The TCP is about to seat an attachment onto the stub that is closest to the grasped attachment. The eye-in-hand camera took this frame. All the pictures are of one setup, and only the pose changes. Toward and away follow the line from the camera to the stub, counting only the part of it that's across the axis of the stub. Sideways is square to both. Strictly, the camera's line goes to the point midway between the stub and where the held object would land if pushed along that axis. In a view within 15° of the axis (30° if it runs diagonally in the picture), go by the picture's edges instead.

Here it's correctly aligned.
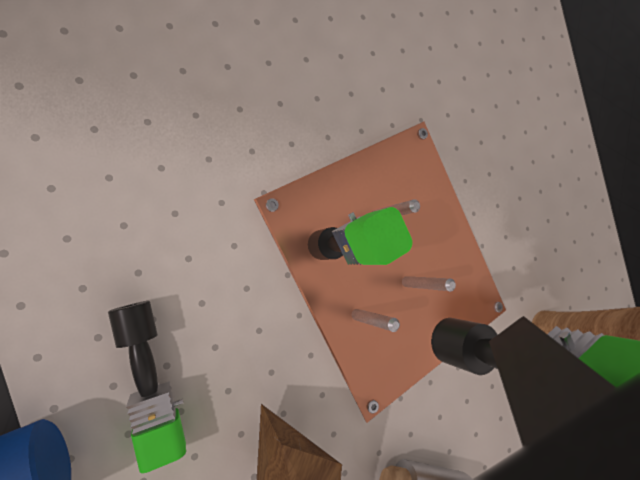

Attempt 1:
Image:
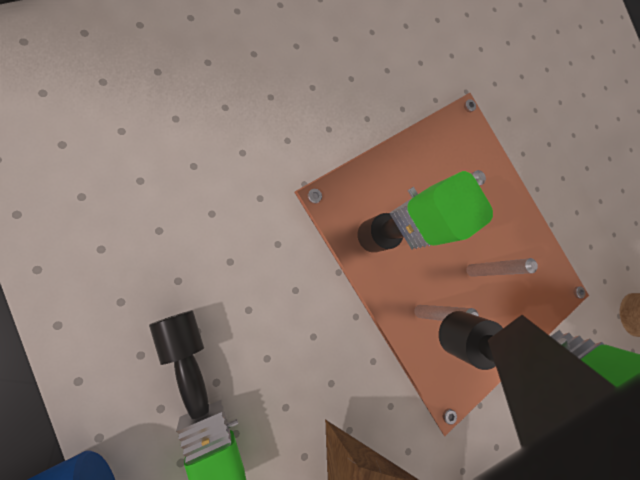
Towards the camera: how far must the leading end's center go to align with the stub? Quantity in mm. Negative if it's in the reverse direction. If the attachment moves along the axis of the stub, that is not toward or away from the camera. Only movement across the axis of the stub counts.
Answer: -7
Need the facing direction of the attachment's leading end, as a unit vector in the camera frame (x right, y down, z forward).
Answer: [-0.26, -0.02, 0.96]

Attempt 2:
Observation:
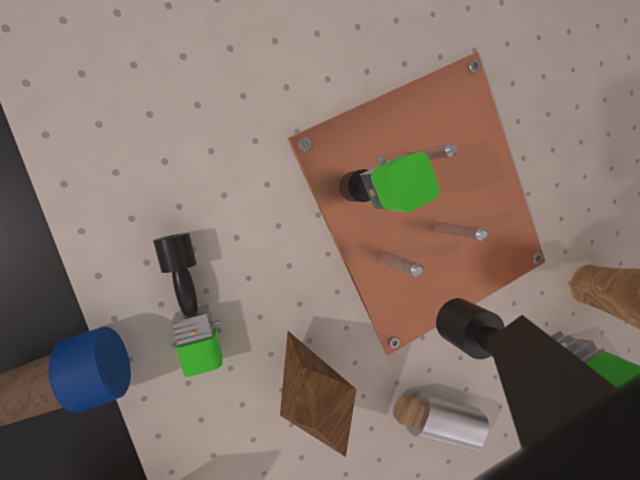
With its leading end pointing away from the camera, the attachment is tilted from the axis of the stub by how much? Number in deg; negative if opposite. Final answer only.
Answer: -2
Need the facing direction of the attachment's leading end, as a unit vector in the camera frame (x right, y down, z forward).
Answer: [-0.26, -0.14, 0.95]

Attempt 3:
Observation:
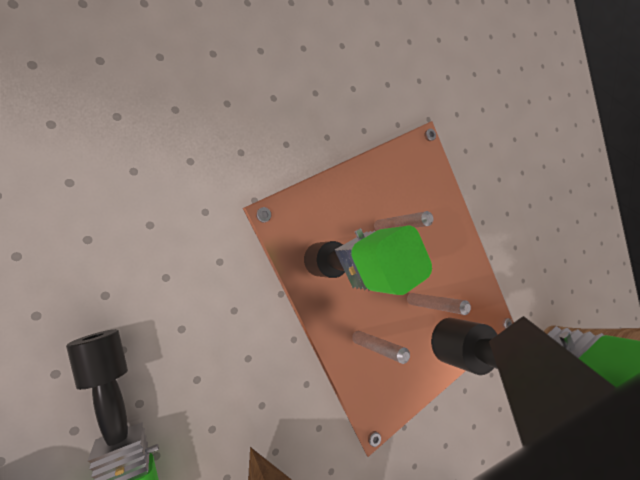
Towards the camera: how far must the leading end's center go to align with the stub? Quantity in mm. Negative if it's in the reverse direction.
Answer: 3
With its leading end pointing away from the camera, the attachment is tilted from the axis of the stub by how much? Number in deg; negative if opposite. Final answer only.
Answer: 2
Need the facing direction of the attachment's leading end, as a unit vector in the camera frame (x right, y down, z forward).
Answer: [-0.37, 0.06, 0.93]

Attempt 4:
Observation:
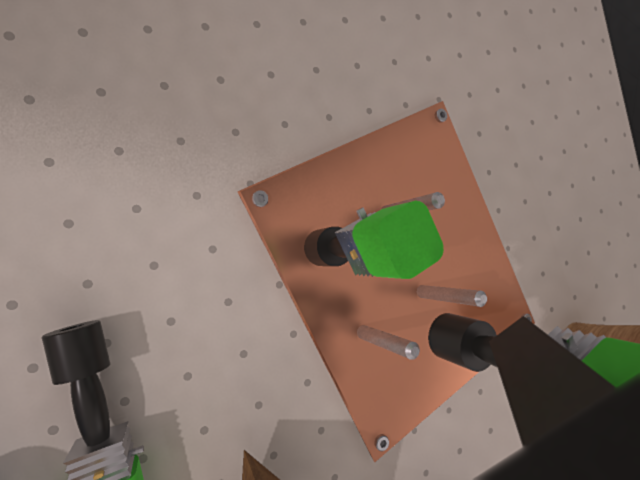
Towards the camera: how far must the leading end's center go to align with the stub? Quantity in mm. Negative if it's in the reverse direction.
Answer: 7
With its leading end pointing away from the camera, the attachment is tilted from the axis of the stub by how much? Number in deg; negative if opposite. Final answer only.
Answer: -2
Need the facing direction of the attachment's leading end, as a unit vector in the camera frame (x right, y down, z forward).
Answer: [-0.40, 0.02, 0.92]

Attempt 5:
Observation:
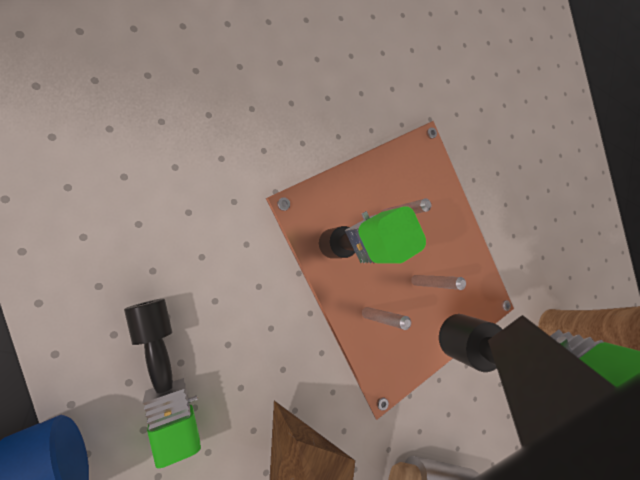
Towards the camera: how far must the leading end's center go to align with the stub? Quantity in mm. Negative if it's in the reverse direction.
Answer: -2
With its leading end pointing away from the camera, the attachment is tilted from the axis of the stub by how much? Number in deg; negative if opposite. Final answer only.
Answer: 5
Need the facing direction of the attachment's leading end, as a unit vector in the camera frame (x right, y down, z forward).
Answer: [-0.27, 0.01, 0.96]

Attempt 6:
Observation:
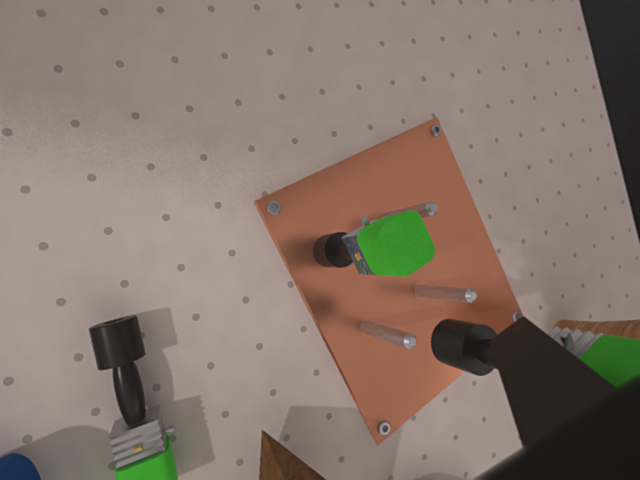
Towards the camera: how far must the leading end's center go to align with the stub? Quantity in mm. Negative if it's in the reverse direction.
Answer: 1
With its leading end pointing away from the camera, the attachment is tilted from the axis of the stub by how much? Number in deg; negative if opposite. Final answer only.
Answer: 0
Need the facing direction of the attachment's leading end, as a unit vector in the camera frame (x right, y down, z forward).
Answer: [-0.37, 0.07, 0.92]

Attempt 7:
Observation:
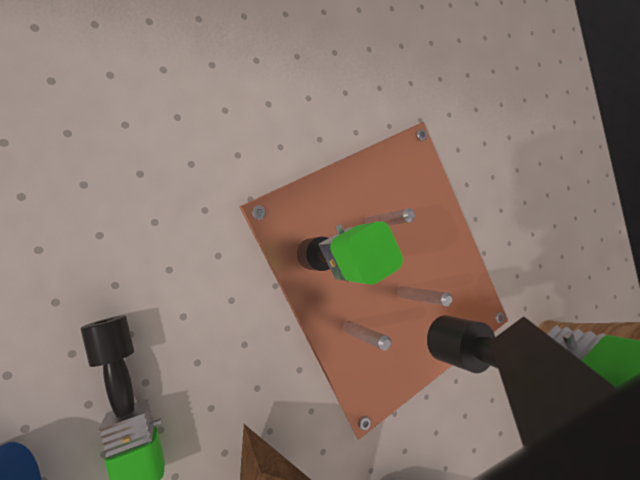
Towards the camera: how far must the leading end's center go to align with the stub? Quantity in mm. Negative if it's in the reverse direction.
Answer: 3
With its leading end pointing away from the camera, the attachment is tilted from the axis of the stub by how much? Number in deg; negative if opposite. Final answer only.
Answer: -4
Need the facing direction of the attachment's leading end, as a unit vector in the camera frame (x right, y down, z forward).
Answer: [-0.42, 0.04, 0.91]
